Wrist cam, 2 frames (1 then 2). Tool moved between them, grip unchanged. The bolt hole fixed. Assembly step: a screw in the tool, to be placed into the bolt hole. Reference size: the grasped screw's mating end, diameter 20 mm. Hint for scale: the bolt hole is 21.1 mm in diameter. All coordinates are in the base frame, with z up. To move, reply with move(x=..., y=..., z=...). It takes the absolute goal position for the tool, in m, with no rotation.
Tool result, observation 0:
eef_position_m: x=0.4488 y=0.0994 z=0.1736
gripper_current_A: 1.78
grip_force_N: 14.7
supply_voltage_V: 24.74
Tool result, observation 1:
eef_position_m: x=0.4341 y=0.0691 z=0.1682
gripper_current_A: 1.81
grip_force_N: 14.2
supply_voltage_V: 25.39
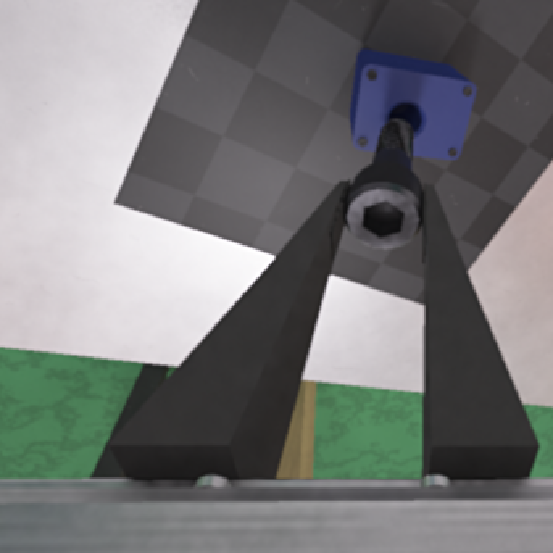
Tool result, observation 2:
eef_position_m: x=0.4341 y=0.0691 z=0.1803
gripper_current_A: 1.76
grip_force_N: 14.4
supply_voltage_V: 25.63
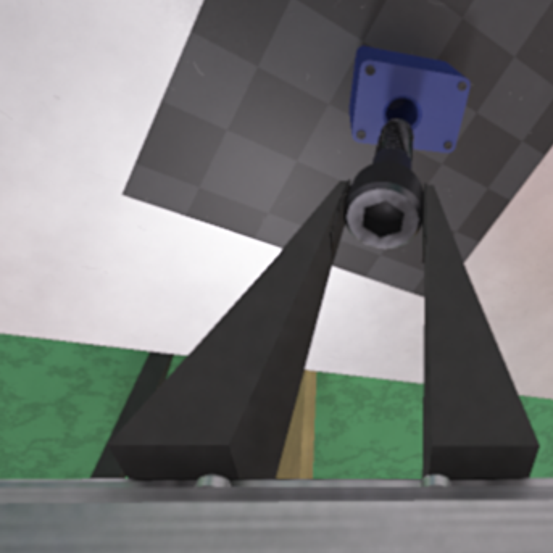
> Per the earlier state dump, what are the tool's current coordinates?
x=0.4341 y=0.0691 z=0.1803
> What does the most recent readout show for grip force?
14.4 N
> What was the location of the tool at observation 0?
x=0.4488 y=0.0994 z=0.1736
